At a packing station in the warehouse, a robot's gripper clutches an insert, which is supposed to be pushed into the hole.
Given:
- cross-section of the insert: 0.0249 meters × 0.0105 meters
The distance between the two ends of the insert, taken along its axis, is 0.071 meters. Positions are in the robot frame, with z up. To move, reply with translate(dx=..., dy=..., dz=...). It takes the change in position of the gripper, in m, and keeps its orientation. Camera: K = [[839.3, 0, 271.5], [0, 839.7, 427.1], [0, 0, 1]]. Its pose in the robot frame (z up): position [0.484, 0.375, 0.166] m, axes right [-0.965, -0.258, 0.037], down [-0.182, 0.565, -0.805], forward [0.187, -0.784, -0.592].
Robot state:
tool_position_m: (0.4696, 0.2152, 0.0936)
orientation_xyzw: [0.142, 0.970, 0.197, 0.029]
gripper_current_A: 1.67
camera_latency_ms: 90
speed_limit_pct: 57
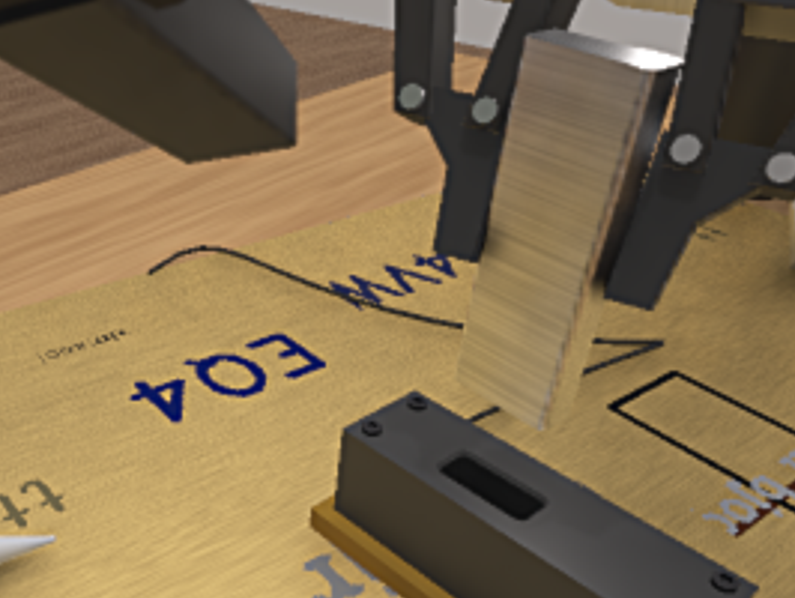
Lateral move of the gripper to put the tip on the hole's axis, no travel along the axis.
translate(dx=-0.0014, dy=-0.0067, dz=0.0000)
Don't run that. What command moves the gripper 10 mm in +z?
translate(dx=0.0000, dy=0.0000, dz=0.0100)
